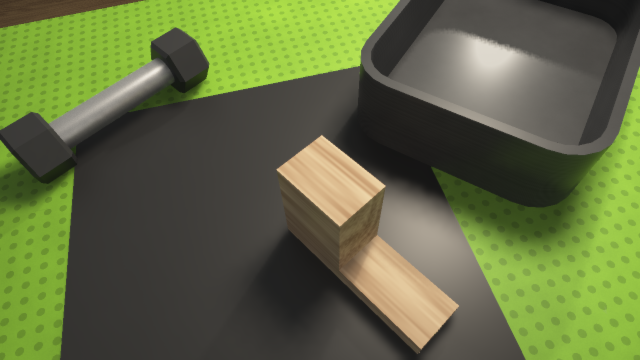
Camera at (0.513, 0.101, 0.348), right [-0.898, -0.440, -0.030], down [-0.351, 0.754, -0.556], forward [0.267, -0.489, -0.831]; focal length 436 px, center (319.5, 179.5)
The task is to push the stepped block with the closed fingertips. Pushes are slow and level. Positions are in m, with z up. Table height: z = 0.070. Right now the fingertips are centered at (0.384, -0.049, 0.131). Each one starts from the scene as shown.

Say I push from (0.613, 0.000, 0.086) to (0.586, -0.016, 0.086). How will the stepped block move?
It slides, and turns clockwise by about 15° (seen from above).

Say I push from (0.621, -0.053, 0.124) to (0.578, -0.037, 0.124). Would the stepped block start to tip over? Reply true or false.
false
